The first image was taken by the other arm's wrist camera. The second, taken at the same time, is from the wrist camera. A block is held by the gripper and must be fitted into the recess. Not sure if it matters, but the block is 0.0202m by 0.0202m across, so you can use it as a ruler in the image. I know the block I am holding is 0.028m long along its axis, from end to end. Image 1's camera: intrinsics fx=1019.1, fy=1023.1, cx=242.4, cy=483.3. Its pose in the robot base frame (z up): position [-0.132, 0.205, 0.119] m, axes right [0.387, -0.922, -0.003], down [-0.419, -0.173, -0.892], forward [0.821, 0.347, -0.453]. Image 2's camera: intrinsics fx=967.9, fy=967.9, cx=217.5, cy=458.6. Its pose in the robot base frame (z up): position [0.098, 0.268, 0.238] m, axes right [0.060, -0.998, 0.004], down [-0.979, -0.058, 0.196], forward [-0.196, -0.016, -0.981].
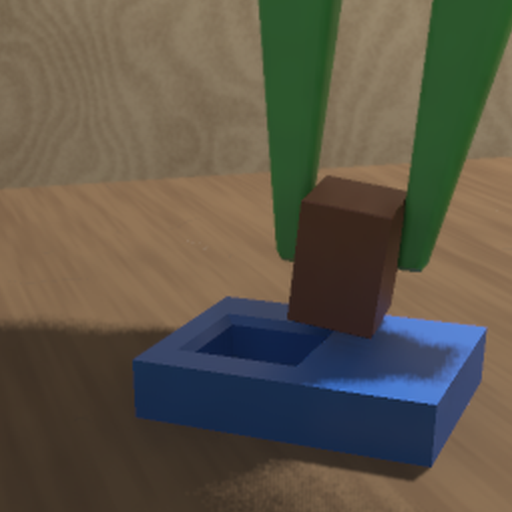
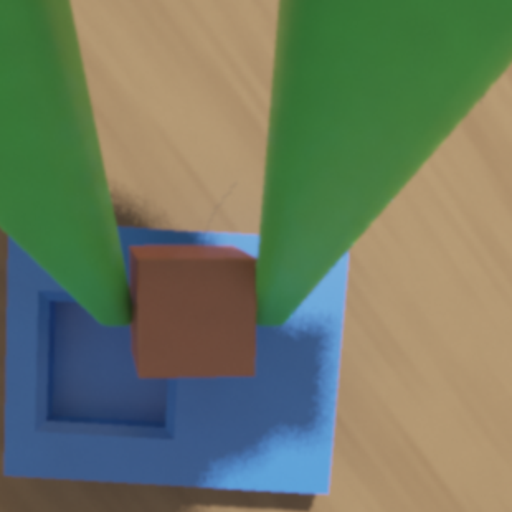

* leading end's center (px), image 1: (339, 313)
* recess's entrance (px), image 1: (260, 338)
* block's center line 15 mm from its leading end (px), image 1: (349, 253)
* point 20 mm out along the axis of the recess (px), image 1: (260, 252)
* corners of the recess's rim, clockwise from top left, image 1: (188, 348), (232, 316), (327, 328), (291, 362)
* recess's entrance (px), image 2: (107, 366)
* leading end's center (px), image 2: (181, 297)
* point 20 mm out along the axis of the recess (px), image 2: (95, 377)
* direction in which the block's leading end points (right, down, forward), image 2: [-0.13, -0.29, 0.95]
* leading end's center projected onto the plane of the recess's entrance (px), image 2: (182, 297)
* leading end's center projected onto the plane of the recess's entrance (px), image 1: (339, 327)
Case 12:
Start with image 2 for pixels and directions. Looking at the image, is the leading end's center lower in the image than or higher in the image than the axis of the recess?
higher
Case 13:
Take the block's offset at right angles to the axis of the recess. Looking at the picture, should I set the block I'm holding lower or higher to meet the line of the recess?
lower
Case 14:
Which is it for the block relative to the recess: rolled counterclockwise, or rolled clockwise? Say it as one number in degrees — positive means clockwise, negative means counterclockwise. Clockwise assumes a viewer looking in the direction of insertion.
-3
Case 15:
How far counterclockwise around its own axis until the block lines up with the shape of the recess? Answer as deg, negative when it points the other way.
-3
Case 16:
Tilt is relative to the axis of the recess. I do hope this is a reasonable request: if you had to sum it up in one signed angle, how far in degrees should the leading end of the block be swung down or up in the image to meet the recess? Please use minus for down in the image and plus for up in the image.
-5°
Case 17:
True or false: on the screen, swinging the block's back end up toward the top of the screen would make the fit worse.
False
